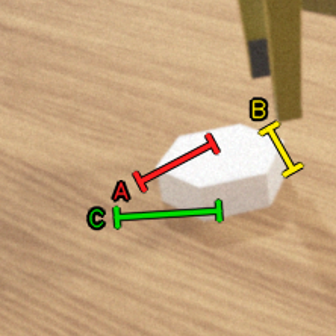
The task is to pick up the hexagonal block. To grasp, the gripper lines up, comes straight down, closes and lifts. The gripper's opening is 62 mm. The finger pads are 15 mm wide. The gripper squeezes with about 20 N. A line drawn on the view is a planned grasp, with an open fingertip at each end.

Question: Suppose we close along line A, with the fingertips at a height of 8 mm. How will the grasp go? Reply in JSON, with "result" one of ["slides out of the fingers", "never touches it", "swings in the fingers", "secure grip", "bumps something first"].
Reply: {"result": "slides out of the fingers"}
